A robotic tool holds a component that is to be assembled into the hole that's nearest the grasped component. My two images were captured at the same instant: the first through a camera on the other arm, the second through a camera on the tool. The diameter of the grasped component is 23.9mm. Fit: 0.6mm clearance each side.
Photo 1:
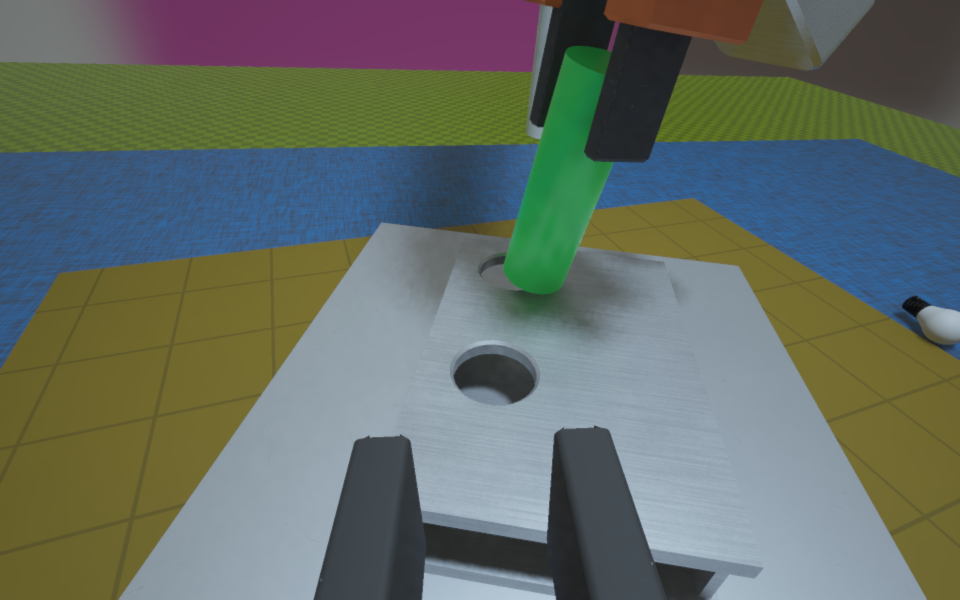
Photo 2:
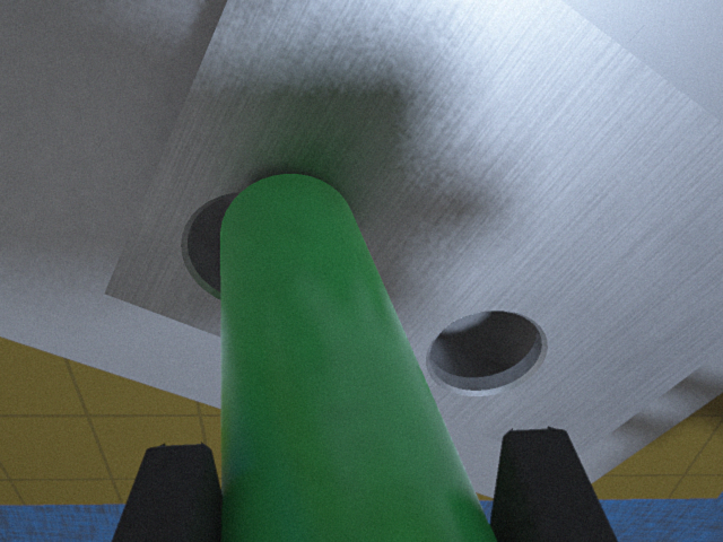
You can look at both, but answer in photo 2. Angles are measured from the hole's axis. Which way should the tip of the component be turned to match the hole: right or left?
Right

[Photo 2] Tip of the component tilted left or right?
Left

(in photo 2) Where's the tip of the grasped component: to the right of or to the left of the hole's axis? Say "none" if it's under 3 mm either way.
right

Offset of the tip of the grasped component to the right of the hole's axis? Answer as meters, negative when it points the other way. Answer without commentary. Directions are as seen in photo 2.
0.0057

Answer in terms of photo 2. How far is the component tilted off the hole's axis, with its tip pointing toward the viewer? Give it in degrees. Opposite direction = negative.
-6

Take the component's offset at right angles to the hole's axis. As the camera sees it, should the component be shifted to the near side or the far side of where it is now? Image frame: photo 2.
the far side

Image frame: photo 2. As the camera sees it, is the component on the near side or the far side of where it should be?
the near side
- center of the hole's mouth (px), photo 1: (512, 270)
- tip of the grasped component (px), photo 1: (533, 272)
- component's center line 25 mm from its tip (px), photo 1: (552, 219)
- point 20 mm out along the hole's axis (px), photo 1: (517, 225)
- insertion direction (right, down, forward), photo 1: [-0.06, 0.81, 0.58]
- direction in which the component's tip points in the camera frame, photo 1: [-0.19, 0.72, 0.67]
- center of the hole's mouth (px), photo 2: (254, 255)
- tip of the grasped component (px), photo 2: (289, 236)
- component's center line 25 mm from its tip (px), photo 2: (307, 321)
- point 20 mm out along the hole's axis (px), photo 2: (240, 327)
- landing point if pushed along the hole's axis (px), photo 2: (290, 229)
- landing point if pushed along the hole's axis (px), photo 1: (533, 277)

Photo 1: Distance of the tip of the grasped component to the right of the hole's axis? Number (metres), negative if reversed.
0.0084

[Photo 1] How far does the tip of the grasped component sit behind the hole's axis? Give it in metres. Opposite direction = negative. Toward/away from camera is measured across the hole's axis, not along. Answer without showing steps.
-0.0032

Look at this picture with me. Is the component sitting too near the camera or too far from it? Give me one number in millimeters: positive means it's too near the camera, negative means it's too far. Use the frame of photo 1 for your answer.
+3.2 mm
